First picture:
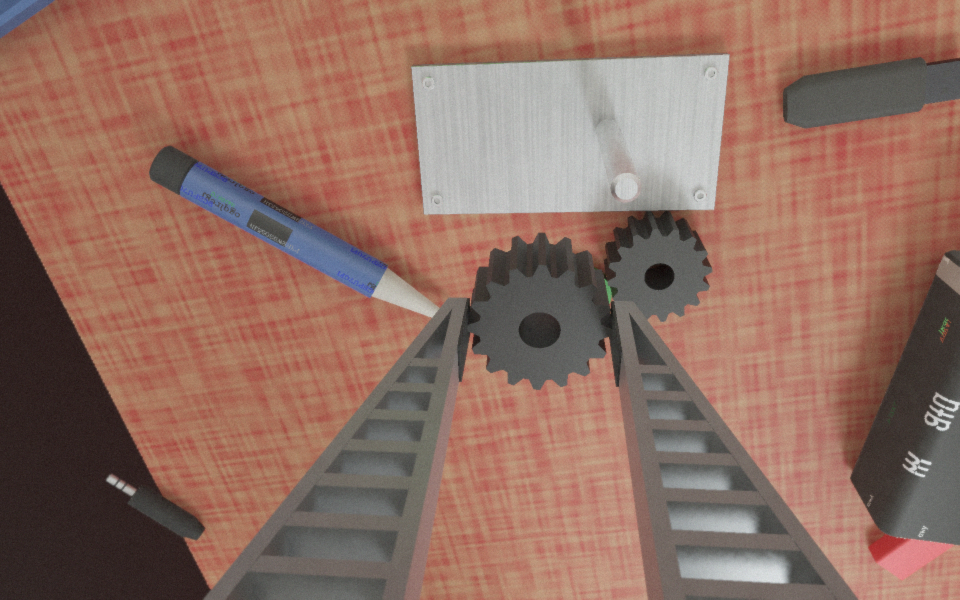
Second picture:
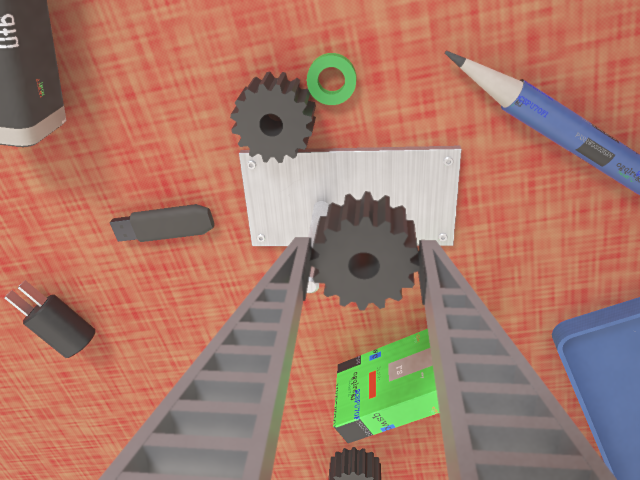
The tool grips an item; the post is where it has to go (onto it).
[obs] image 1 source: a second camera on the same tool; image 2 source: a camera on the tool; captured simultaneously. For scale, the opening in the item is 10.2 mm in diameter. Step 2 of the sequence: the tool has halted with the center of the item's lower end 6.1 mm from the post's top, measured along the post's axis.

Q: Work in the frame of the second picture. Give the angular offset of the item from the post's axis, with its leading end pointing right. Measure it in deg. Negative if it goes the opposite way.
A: +1

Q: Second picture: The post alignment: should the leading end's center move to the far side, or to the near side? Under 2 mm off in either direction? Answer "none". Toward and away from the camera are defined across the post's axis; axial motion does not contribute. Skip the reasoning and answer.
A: far side

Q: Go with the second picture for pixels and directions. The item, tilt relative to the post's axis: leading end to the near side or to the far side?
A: far side

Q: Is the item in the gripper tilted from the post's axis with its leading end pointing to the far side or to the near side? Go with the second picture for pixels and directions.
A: far side

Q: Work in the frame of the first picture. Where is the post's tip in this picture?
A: [626, 189]

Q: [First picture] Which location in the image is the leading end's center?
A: [539, 293]

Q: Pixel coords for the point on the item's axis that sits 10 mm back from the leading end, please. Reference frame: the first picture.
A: [539, 312]

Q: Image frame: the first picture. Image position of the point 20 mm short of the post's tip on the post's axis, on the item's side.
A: [634, 215]

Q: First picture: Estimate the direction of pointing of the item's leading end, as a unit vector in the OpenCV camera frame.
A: [0.06, -0.48, 0.87]

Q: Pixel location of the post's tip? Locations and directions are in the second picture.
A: [308, 286]

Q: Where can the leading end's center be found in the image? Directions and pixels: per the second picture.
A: [365, 237]

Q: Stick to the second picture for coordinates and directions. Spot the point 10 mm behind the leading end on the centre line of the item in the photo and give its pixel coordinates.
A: [364, 251]

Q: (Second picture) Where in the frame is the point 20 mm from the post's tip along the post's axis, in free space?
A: [303, 320]

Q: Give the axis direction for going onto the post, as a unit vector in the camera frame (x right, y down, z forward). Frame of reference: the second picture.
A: [0.08, -0.53, 0.85]

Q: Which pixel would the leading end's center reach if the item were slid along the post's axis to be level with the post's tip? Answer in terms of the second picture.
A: [365, 228]

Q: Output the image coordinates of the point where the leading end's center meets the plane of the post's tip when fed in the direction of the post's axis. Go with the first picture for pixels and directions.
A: [539, 283]
